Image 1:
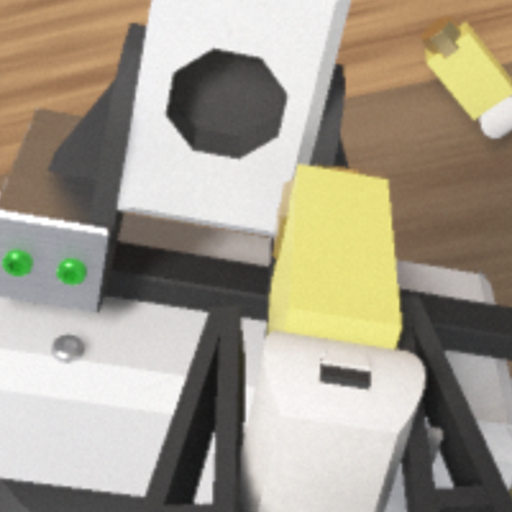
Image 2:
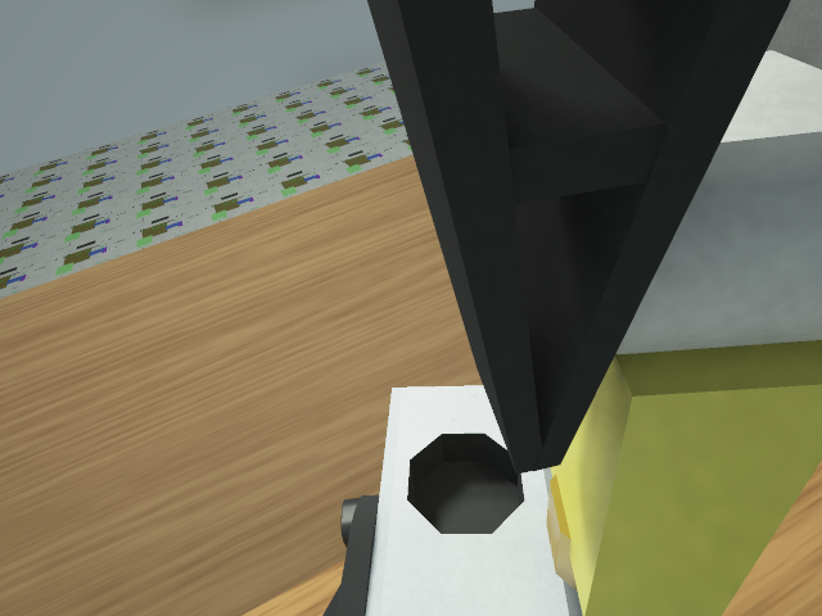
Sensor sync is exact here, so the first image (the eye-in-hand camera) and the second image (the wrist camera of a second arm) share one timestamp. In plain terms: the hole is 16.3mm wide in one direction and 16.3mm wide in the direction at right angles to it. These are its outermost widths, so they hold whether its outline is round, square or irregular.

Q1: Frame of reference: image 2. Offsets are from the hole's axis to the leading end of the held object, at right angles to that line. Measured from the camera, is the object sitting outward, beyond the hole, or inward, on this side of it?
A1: Inward
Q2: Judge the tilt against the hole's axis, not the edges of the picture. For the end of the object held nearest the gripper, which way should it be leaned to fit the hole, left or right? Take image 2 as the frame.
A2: right
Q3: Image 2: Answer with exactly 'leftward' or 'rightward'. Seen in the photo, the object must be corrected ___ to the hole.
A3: leftward
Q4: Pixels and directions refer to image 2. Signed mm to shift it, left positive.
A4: 19.3 mm
